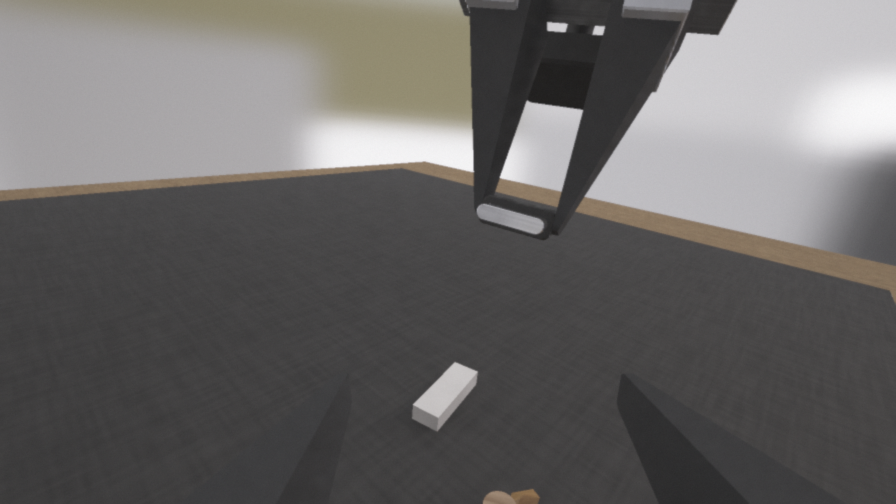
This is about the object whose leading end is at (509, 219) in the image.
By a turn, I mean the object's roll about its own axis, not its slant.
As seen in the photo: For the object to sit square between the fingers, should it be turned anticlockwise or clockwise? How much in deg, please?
2° anticlockwise
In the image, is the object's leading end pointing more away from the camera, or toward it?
toward
